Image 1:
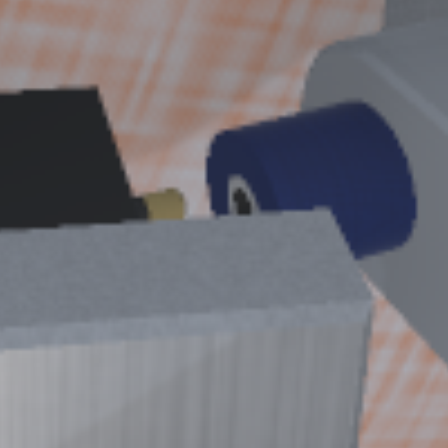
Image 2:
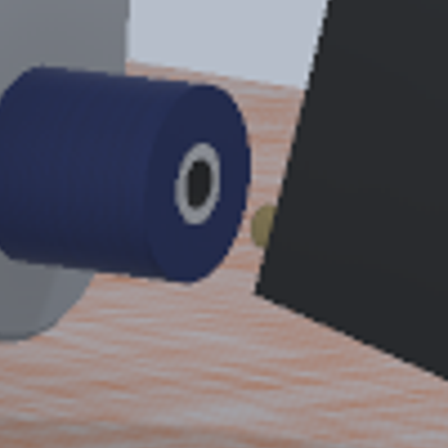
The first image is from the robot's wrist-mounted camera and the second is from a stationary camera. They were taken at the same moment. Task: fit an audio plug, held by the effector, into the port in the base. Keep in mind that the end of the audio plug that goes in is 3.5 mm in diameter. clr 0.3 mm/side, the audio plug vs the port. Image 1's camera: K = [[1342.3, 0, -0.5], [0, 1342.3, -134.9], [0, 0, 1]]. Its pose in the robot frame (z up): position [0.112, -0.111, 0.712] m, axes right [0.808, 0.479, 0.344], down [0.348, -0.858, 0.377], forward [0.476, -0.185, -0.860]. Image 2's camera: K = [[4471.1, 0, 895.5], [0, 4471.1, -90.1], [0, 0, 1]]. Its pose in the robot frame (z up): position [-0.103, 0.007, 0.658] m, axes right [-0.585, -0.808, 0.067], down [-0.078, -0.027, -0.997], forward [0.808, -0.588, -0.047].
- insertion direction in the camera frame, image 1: [0.94, -0.15, 0.31]
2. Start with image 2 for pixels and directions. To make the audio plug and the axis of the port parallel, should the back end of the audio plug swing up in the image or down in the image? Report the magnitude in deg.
2° up
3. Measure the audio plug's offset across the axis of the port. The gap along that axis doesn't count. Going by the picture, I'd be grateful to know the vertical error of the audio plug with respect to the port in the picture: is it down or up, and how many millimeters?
Down, 3 mm
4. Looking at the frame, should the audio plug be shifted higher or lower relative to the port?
Higher
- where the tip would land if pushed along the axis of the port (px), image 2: [196, 217]
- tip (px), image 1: [181, 203]
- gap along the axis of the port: 6 mm
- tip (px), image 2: [258, 225]
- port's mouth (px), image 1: [243, 207]
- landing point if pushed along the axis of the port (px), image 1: [230, 191]
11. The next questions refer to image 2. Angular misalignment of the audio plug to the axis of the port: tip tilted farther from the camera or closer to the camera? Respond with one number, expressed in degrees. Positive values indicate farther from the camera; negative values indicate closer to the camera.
-1
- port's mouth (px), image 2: [198, 183]
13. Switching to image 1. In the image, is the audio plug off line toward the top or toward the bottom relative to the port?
Toward the top
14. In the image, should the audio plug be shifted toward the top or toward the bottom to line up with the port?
Toward the bottom
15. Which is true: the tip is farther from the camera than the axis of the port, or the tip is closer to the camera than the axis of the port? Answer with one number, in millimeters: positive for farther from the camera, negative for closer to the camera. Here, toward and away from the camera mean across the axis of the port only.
2
